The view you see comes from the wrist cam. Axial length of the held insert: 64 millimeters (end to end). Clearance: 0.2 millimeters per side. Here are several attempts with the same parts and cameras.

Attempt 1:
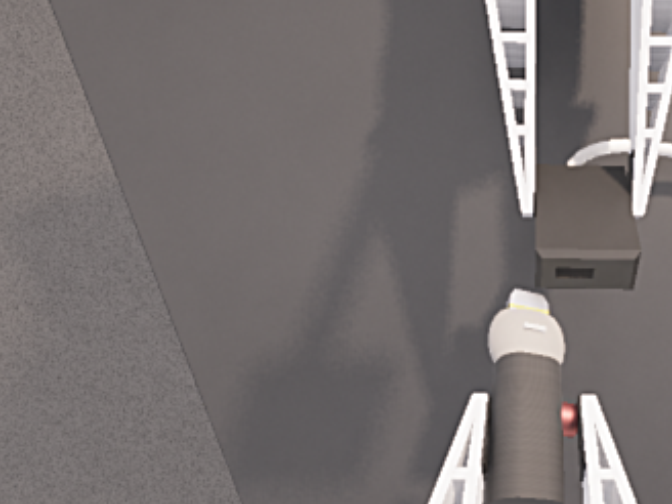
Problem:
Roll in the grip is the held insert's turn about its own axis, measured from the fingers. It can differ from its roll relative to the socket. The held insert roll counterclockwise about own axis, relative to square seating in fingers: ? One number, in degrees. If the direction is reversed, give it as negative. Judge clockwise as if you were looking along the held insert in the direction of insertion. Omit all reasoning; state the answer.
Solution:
-19
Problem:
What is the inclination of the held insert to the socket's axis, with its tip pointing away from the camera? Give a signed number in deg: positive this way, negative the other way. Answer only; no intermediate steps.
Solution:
-11
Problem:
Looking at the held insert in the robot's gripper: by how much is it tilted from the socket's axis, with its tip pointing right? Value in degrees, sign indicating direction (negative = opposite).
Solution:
0
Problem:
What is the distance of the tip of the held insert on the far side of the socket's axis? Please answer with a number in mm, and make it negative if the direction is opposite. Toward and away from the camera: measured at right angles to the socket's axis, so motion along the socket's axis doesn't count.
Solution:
2.2
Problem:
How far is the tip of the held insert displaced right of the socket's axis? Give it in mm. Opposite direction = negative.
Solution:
-14.6

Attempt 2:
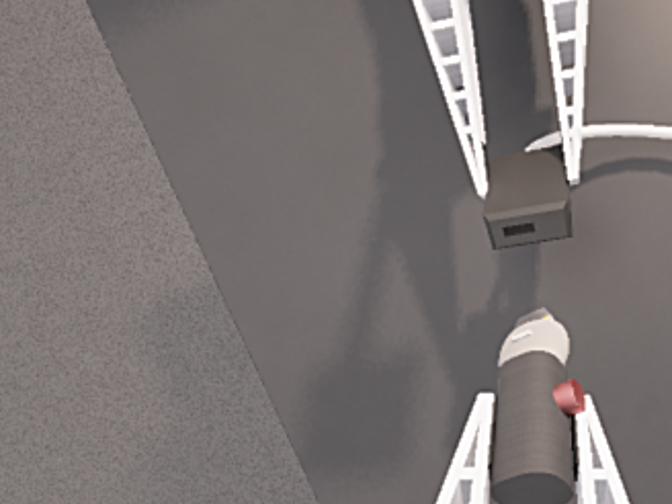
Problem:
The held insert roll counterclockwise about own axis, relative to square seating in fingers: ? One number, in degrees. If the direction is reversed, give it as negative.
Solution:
30
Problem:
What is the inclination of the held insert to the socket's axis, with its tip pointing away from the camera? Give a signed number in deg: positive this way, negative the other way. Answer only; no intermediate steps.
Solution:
0
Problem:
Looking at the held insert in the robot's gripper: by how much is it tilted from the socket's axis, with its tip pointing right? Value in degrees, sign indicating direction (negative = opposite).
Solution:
0
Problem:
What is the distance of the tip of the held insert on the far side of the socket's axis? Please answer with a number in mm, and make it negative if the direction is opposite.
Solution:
2.0
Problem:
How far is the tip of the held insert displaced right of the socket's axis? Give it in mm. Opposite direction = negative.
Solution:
6.1

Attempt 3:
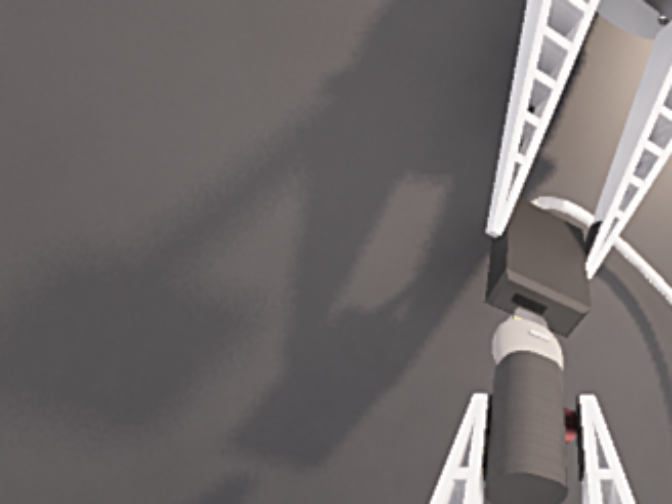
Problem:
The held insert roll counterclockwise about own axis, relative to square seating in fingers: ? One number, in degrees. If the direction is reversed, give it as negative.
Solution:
-29
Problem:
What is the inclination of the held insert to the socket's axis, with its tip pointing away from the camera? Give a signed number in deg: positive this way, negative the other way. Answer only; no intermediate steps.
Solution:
0
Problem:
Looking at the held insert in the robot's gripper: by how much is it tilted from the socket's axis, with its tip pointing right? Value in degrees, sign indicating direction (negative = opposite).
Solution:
0
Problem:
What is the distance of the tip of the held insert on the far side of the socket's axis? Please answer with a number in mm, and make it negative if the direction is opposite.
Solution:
-0.1
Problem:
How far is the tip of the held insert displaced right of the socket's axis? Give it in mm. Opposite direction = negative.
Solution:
0.0

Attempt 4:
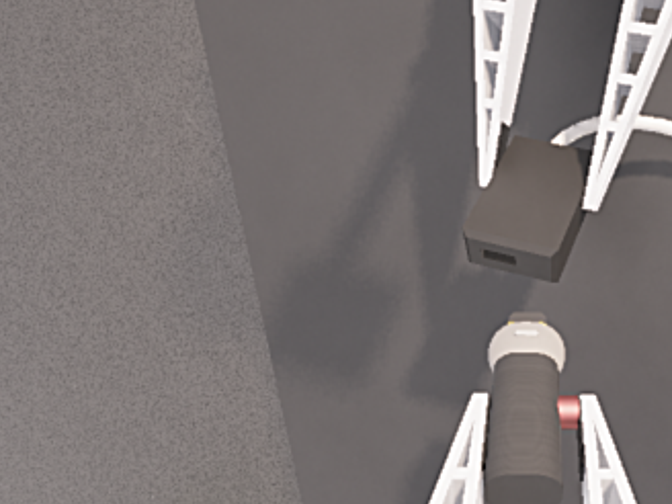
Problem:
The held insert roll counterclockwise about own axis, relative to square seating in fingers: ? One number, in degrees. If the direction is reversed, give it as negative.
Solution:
0
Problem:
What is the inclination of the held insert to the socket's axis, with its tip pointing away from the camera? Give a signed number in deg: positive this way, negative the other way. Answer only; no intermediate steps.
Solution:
19
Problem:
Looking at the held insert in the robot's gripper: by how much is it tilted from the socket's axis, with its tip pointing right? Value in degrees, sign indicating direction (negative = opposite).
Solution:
-13
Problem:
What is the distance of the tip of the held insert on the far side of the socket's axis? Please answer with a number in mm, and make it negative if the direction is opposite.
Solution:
2.9
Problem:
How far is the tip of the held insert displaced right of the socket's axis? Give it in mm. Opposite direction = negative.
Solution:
16.3

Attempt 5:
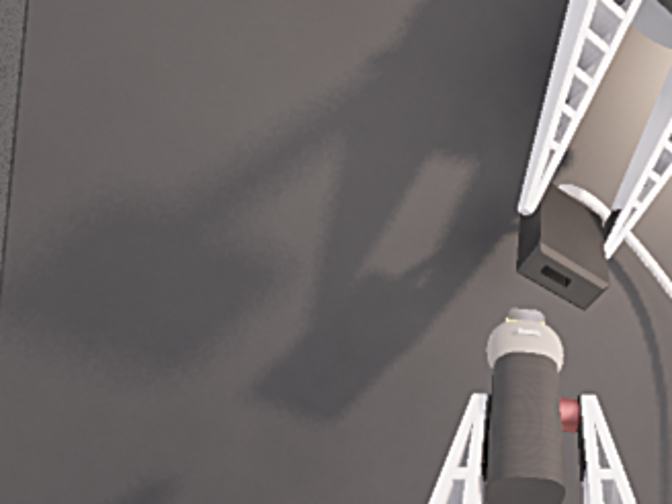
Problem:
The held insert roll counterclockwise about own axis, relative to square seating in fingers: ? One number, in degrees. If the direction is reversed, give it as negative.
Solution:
-8
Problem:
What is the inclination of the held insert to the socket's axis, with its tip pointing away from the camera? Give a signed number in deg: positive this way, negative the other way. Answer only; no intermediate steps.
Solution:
-1
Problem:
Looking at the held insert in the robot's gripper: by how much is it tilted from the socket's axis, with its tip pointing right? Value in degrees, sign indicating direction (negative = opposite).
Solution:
-2
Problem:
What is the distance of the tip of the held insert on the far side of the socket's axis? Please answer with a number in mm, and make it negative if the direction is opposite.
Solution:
-6.4
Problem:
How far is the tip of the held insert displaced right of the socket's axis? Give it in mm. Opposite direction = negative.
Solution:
-10.2

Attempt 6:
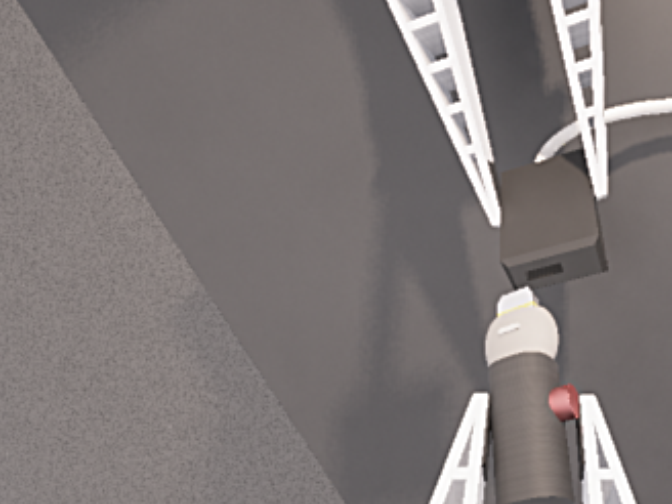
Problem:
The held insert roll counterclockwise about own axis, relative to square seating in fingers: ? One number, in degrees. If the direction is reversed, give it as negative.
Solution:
27
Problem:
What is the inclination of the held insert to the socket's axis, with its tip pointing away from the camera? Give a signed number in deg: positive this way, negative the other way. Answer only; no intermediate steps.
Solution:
-10
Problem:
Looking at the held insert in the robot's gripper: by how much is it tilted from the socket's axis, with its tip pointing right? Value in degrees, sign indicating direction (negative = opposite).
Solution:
-3
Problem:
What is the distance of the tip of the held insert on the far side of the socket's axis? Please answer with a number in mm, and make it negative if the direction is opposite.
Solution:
-1.8
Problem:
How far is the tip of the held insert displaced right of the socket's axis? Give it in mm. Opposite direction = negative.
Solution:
-8.8

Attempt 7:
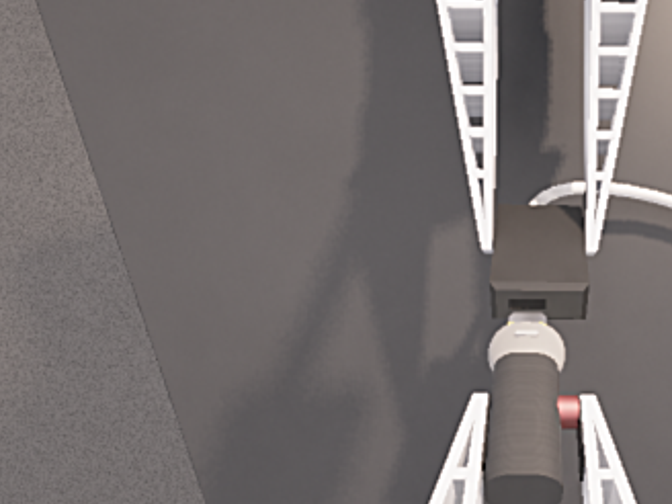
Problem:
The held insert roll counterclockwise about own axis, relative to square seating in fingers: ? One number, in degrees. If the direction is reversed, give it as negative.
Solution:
0
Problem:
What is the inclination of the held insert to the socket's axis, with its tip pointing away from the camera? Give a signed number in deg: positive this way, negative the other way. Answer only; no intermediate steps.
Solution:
0
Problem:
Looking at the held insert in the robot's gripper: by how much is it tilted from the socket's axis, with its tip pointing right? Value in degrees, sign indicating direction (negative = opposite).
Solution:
0
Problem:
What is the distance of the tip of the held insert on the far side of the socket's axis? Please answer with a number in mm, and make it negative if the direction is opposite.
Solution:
0.0
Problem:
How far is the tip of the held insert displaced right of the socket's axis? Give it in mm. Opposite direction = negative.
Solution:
0.0

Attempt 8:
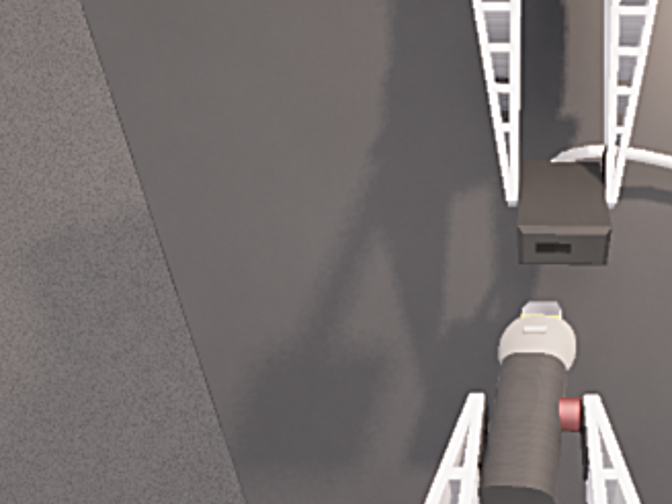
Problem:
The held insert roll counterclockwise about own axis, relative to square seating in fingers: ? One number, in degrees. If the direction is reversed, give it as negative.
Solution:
7
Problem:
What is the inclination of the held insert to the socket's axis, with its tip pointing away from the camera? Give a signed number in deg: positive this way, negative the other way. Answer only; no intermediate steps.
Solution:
-7
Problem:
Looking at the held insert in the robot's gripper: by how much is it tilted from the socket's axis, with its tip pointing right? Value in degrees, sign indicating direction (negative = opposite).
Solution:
6
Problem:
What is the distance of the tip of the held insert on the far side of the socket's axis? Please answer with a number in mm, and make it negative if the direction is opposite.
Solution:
2.5
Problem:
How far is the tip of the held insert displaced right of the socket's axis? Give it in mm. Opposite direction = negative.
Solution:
-3.6
